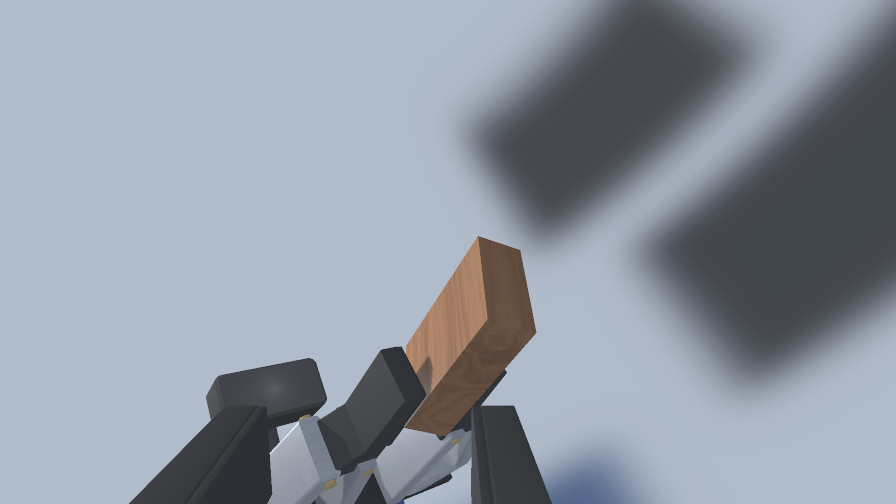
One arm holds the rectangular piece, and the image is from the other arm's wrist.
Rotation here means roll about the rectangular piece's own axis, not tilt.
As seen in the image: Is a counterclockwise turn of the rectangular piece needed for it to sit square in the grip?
yes
